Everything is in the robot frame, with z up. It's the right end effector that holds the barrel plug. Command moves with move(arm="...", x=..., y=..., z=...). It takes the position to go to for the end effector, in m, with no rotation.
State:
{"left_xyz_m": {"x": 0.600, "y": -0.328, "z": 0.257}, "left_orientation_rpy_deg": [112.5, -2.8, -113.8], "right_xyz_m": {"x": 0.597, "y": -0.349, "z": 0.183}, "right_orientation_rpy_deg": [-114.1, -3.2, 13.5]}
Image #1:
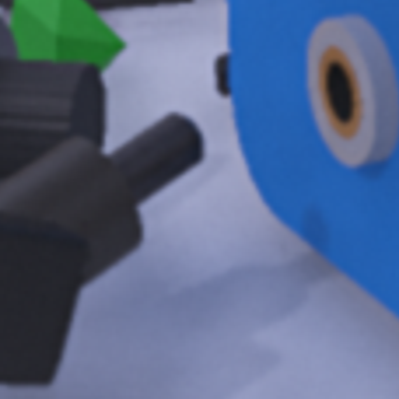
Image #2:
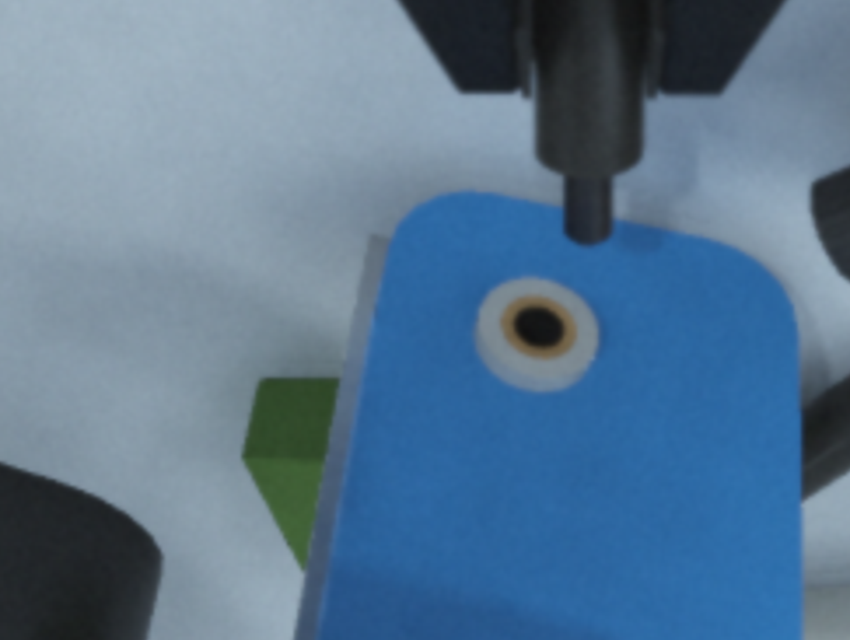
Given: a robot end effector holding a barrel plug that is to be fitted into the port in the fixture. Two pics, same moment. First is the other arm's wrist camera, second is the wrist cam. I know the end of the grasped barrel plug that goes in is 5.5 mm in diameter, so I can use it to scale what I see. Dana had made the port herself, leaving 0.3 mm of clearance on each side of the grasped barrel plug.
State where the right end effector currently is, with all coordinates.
{"x": 0.597, "y": -0.349, "z": 0.183}
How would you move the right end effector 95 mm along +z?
move(arm="right", x=0.597, y=-0.349, z=0.278)
